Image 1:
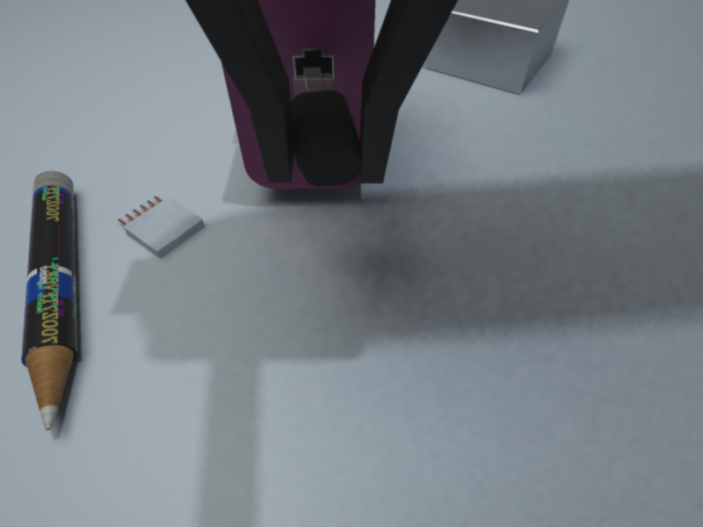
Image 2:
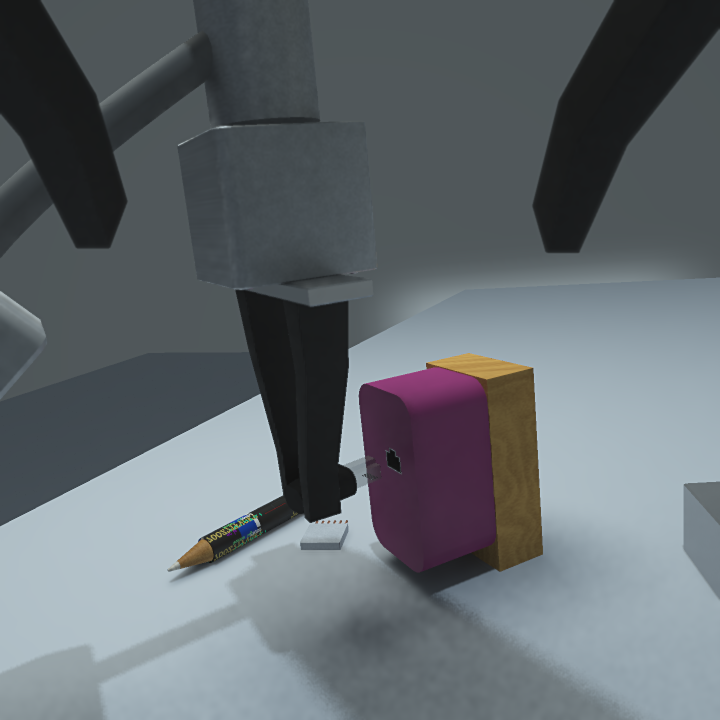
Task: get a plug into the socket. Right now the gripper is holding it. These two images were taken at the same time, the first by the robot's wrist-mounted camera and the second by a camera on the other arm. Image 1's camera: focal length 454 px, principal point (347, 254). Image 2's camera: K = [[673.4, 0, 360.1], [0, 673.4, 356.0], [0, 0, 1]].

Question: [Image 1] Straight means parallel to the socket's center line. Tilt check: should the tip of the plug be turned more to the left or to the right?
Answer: right
